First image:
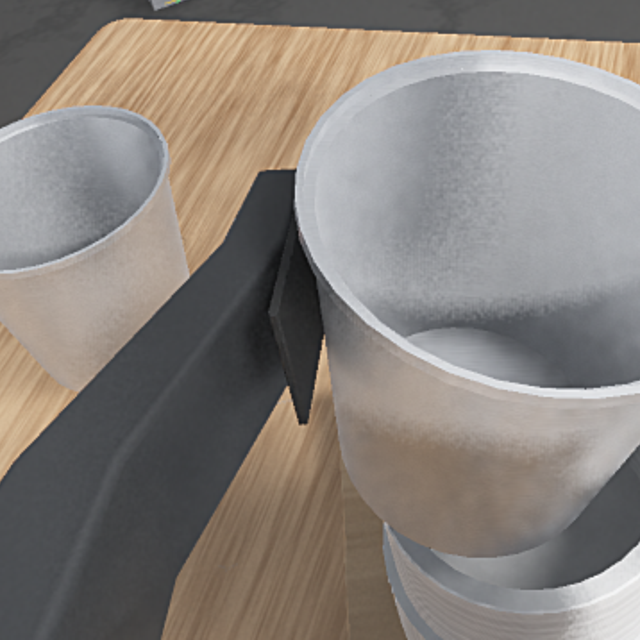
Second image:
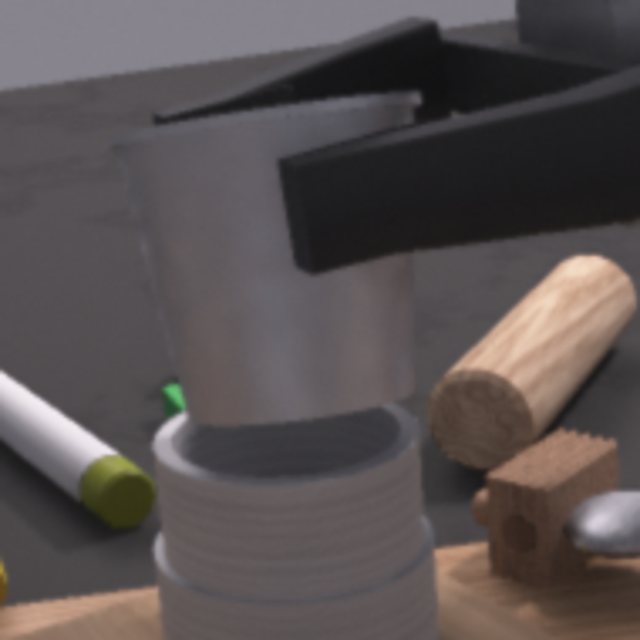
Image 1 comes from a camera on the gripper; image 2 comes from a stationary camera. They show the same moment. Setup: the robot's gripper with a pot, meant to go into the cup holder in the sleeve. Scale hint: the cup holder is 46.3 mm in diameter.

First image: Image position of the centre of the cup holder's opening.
(527, 460)
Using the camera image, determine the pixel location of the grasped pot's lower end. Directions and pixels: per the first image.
(469, 431)
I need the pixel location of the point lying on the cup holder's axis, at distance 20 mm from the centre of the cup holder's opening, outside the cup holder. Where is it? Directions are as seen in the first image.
(522, 392)
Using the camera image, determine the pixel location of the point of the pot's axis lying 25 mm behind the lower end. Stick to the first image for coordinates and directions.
(494, 342)
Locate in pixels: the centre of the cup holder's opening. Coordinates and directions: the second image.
(284, 432)
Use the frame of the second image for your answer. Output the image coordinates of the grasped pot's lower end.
(300, 403)
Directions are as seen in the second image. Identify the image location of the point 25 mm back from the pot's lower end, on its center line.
(282, 277)
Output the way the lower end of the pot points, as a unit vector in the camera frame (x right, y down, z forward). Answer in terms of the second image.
[0.14, 0.99, 0.04]
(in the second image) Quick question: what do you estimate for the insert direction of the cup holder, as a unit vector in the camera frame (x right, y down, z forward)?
[0.10, 0.96, 0.27]
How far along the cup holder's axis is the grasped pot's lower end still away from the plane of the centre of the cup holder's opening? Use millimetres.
9.2 mm
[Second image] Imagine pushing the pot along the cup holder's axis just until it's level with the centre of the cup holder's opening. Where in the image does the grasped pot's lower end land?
(303, 447)
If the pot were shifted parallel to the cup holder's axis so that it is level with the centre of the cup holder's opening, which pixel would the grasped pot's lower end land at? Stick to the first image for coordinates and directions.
(473, 461)
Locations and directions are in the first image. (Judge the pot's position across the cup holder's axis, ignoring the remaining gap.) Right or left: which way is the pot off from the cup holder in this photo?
It's off to the left.
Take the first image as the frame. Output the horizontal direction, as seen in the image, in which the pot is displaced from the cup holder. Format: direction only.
left
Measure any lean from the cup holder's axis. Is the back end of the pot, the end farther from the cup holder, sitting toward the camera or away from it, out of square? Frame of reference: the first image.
Toward the camera
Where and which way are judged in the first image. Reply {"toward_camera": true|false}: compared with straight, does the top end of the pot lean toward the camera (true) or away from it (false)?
{"toward_camera": true}
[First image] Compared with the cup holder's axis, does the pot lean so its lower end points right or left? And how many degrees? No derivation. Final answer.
13° left
